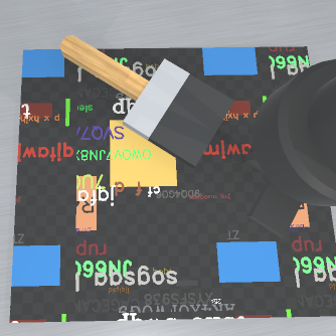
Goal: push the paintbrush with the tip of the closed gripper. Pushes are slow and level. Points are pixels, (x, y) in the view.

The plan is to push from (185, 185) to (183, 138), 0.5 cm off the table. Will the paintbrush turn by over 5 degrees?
Yes
